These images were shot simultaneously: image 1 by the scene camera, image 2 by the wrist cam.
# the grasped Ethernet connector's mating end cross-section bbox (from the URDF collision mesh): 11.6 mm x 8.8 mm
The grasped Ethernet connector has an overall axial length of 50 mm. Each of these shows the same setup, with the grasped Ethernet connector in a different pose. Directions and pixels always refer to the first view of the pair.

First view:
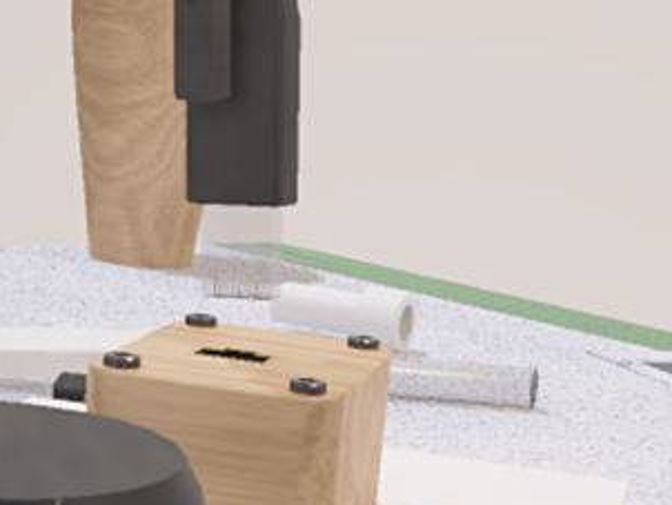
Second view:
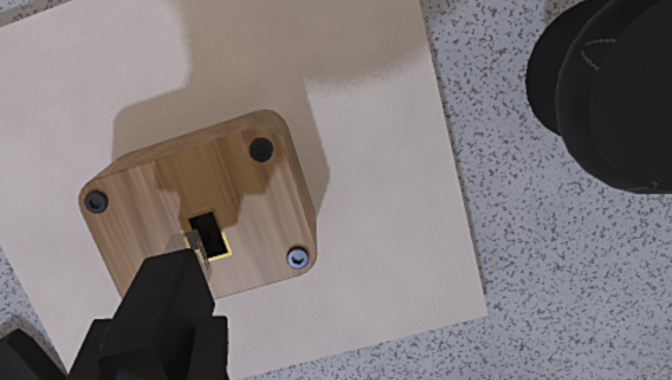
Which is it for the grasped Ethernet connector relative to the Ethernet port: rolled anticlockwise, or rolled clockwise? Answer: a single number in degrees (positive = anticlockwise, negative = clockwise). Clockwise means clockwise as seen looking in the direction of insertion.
-2
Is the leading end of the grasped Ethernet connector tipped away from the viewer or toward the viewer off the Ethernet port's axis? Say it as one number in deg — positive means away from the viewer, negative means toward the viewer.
-4
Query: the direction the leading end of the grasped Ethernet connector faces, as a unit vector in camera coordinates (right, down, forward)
[-0.04, 0.98, 0.21]

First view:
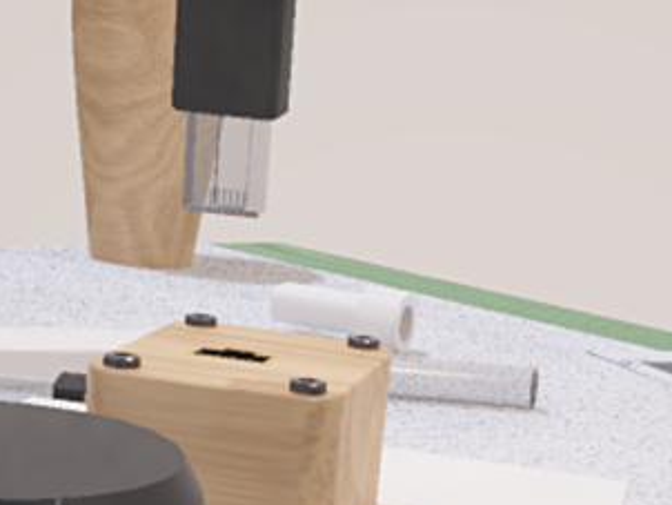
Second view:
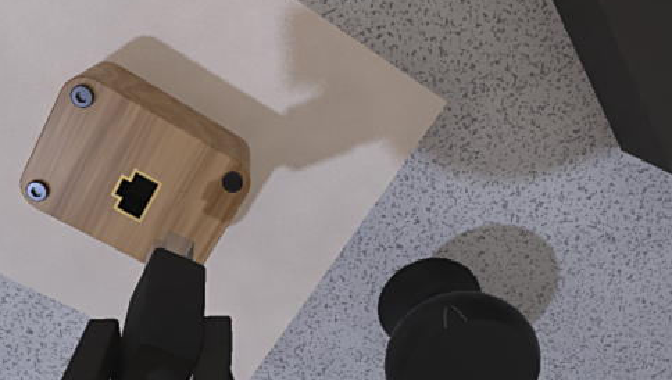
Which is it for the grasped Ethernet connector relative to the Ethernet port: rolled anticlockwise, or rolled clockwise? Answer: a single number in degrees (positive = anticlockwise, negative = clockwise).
4
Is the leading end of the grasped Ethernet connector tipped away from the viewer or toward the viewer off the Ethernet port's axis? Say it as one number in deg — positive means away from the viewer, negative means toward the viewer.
3
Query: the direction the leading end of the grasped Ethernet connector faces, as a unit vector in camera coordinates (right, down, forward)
[-0.10, 0.94, 0.32]

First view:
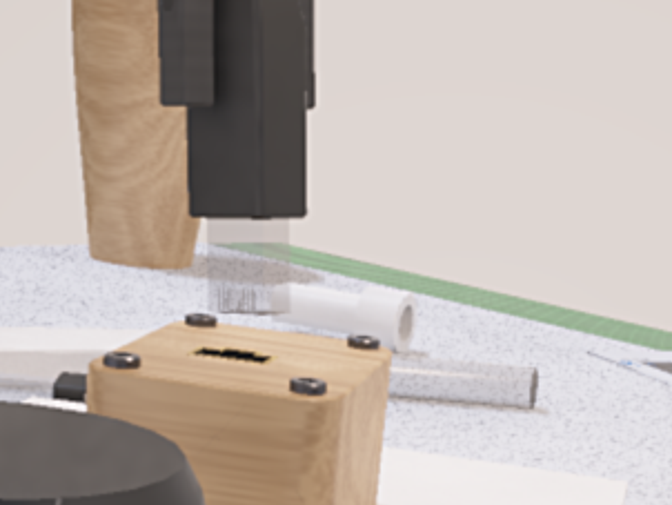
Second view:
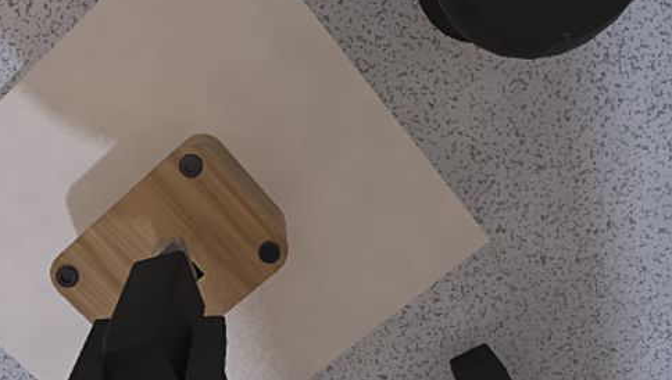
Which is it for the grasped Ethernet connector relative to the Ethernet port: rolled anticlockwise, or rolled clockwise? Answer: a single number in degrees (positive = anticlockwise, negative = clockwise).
-25
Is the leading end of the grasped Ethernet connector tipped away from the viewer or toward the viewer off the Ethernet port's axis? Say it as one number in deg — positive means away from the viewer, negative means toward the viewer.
-5
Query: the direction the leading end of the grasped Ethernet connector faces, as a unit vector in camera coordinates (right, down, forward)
[-0.01, 0.98, 0.19]

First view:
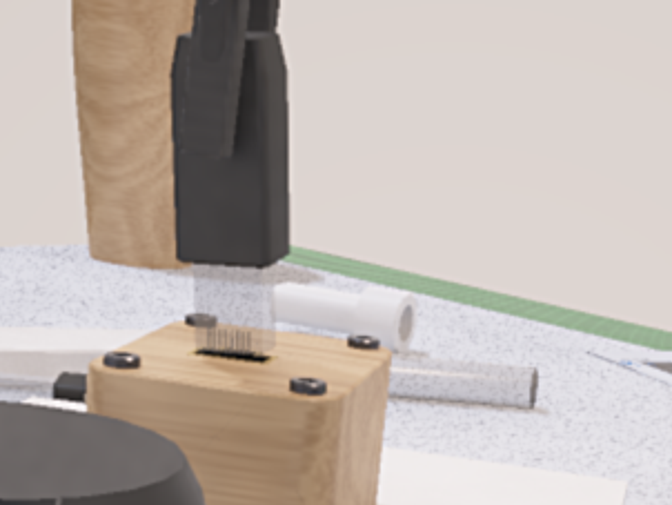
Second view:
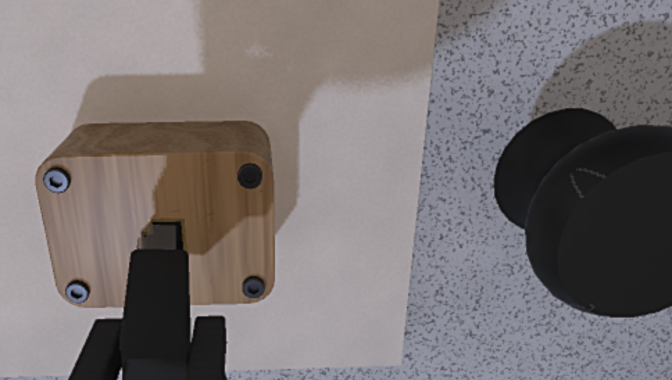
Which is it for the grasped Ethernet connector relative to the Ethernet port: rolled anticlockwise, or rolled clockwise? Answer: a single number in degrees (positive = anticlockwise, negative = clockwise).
-5
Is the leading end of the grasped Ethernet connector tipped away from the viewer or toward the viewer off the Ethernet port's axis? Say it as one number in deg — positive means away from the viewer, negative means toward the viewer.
4
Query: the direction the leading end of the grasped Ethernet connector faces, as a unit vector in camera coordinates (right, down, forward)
[-0.02, 0.94, 0.35]

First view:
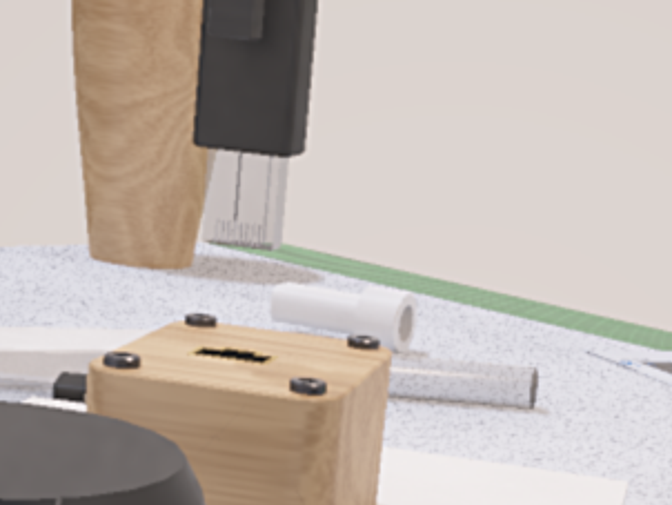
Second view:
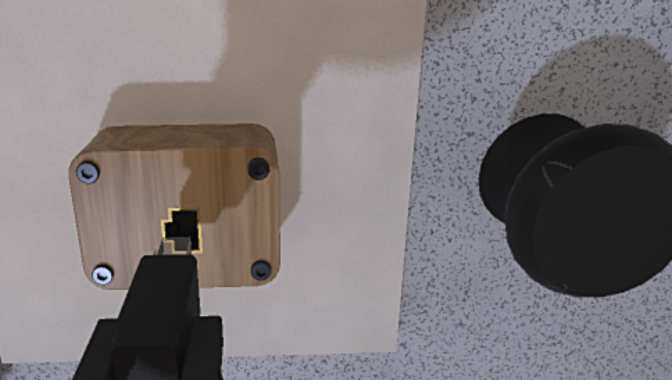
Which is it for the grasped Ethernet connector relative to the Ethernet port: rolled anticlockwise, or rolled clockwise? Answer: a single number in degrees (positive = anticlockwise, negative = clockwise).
0
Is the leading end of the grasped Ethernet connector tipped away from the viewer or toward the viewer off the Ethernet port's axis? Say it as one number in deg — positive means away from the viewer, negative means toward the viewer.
0
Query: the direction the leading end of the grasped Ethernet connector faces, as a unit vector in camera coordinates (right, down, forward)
[-0.11, 0.96, 0.26]

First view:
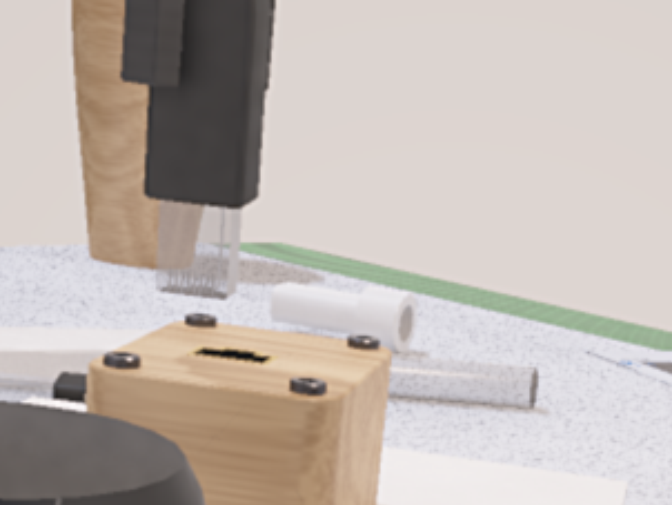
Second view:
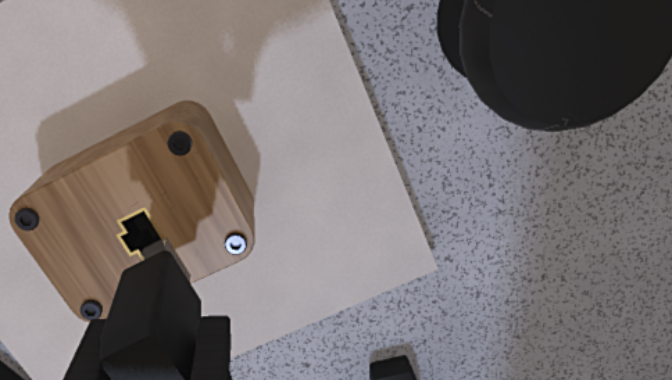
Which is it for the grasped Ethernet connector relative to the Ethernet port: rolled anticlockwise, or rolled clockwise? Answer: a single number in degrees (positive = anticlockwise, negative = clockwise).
1
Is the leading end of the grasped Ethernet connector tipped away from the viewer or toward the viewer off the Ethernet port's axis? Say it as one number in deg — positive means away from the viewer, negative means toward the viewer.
3
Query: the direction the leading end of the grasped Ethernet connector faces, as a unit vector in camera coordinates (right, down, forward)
[-0.10, 0.94, 0.32]
